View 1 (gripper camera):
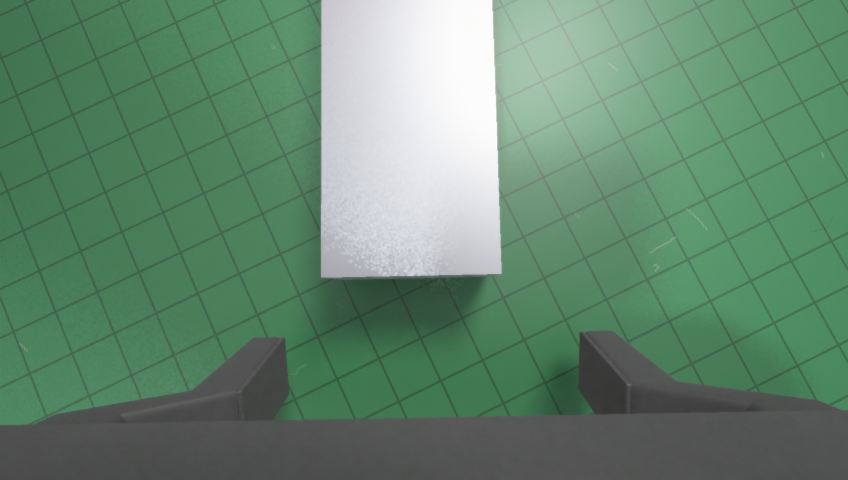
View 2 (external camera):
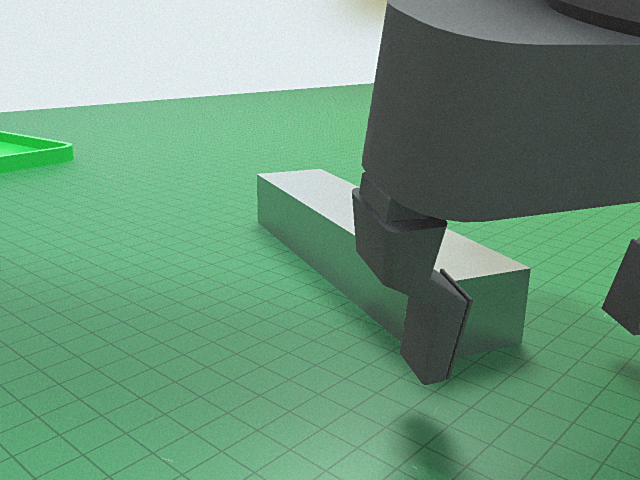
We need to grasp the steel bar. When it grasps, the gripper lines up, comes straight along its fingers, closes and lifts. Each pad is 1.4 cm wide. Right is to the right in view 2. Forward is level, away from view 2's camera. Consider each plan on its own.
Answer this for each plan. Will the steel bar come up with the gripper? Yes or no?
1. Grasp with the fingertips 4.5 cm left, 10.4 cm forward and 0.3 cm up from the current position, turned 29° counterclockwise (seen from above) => No
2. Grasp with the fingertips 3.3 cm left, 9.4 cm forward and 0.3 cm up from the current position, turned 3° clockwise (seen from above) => Yes
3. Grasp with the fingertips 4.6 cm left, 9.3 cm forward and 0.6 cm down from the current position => Yes
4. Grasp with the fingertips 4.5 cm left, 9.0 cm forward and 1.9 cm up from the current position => No
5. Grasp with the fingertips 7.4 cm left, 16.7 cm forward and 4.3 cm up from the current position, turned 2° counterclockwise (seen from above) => No
